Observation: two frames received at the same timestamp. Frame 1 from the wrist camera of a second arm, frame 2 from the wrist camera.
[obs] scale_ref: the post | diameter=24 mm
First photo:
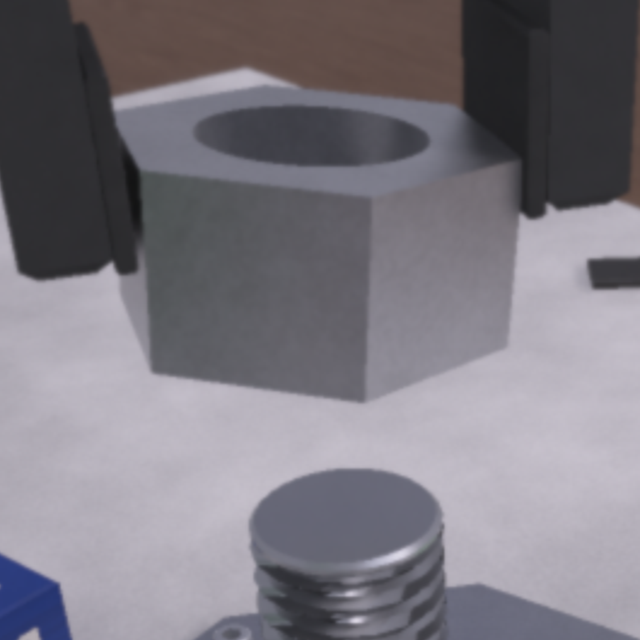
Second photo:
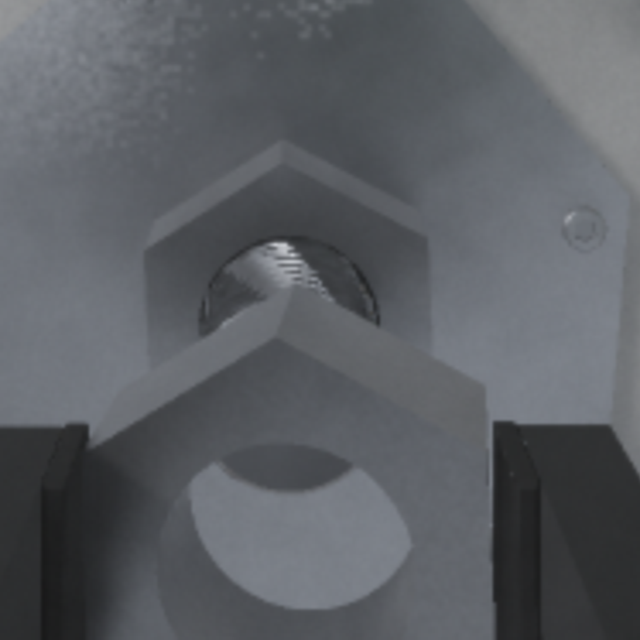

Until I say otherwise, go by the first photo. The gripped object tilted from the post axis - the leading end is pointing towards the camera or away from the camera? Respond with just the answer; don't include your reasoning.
Towards

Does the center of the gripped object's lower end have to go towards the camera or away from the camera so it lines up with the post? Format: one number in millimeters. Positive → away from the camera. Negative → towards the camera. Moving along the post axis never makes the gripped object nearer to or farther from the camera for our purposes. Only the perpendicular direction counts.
-2.7

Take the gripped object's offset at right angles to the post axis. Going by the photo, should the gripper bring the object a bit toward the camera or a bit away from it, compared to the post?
A bit toward the camera, 2.7 mm.

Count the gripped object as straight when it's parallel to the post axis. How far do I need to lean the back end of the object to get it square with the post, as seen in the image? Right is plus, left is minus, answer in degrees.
-5°

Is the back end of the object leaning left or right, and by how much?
Right, 5°
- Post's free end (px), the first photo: (345, 513)
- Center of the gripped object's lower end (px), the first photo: (310, 323)
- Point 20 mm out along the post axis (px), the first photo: (332, 357)
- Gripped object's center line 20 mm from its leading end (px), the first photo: (312, 138)
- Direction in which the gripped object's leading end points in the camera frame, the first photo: [-0.05, 0.84, 0.54]
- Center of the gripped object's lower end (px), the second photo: (305, 492)
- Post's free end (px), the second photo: (289, 398)
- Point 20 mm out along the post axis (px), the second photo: (289, 454)
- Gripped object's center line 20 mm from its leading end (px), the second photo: (286, 572)
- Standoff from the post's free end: 23.1 mm
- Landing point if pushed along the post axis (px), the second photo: (303, 424)
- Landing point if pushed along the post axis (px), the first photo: (326, 503)
